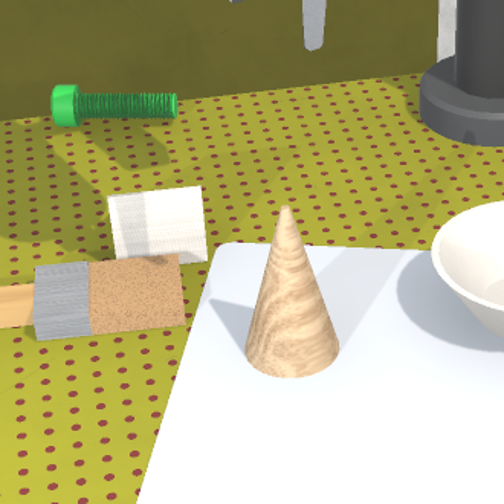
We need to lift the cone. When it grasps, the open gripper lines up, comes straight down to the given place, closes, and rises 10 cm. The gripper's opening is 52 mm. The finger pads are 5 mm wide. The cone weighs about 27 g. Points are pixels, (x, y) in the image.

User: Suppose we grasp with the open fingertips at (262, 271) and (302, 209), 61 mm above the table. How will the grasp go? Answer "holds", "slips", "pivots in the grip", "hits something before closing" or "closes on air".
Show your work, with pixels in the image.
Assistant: Way in: clear.
The fingers overlap it by 17 mm from their tips.
Width at the pads: 12 mm
Once gripped, the pads press on it about 15° from head-on.
Weight: about 27 g
Center of mass: (290, 312), 2 mm horizontally from the middle of where it's gripped
The pads can hold that.
Answer: holds
